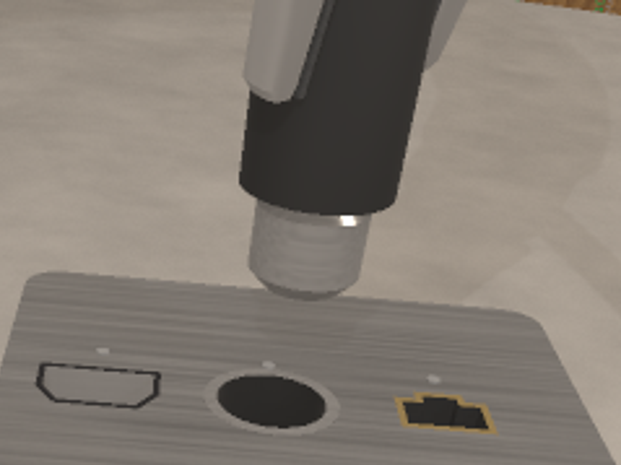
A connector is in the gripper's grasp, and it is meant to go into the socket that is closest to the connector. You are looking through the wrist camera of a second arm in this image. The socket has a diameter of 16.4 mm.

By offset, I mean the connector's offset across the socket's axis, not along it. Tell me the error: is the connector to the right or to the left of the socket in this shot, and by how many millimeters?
To the right, 1.4 millimeters

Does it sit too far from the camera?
Yes.

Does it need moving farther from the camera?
No.

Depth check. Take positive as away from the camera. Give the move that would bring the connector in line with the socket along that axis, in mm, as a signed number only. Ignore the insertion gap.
-8.1
